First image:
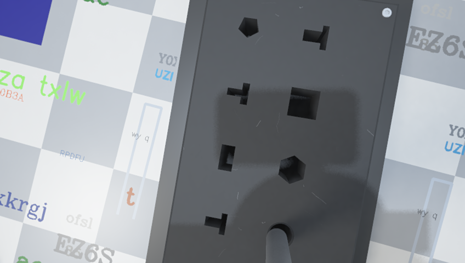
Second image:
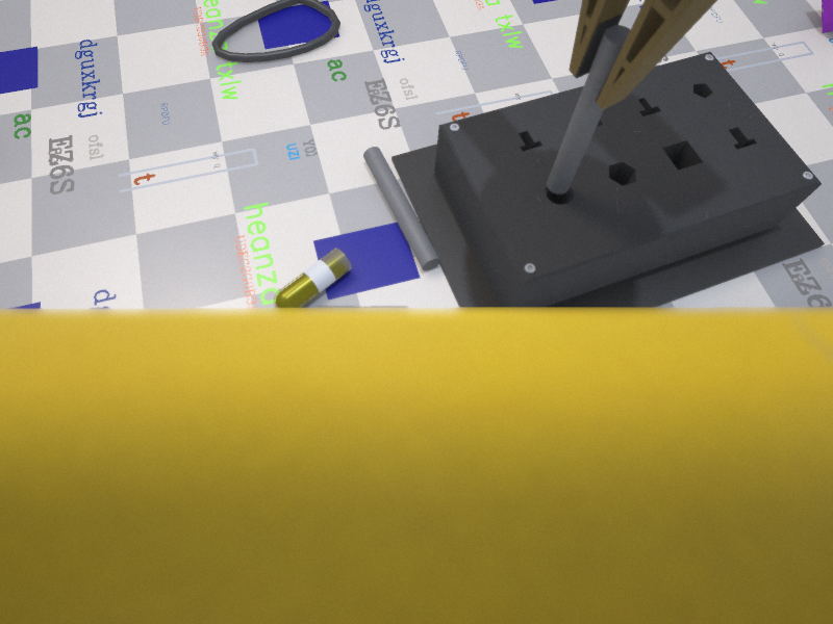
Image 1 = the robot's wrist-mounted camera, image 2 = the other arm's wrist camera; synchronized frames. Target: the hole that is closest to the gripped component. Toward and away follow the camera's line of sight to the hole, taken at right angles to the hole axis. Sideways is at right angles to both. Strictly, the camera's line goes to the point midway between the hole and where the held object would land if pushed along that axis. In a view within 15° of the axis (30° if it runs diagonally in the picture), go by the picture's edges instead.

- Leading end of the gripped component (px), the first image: [276, 238]
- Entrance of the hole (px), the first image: [280, 235]
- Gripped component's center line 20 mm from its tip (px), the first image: [277, 252]
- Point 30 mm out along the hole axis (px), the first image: [284, 257]
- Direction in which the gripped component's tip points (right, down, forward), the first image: [0.11, 0.01, 0.99]
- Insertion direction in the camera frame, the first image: [0.09, 0.00, 1.00]
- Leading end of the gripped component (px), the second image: [557, 185]
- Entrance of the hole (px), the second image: [559, 193]
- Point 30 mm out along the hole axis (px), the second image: [579, 146]
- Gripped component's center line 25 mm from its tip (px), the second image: [574, 145]
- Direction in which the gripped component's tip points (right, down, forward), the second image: [-0.04, 0.45, 0.89]
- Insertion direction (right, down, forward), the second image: [-0.04, 0.43, 0.90]
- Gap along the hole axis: 3.6 mm
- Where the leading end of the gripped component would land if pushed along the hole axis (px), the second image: [555, 190]
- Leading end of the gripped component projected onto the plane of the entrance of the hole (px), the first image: [276, 236]
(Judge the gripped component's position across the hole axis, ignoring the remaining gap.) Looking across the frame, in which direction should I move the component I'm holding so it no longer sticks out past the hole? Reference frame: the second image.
To the right.
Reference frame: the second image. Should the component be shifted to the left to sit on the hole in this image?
No
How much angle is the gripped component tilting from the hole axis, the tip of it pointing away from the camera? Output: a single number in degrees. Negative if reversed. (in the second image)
-1
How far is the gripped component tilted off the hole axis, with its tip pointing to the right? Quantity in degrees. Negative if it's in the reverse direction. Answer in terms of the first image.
1
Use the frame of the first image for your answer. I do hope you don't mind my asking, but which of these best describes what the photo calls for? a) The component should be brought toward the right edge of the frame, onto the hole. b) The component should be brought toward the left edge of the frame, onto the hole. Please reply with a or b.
a
